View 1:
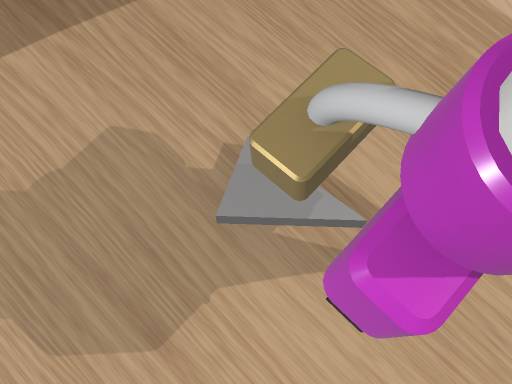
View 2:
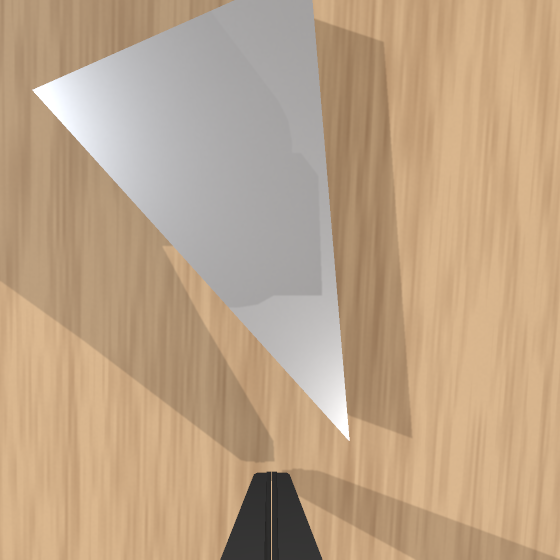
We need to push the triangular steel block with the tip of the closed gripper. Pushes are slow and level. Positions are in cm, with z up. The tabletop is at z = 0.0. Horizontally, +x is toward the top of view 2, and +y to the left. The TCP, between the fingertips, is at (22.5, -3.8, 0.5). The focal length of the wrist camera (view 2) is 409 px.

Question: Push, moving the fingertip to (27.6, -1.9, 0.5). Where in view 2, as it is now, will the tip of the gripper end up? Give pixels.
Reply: (176, 242)

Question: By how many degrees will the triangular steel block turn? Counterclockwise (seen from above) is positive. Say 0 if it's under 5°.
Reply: 0

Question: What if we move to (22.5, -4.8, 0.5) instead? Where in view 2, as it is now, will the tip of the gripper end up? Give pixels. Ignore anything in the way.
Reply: (318, 478)

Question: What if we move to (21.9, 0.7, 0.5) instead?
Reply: (62, 504)

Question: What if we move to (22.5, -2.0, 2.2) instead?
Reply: (163, 536)

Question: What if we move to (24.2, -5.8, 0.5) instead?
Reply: (362, 402)
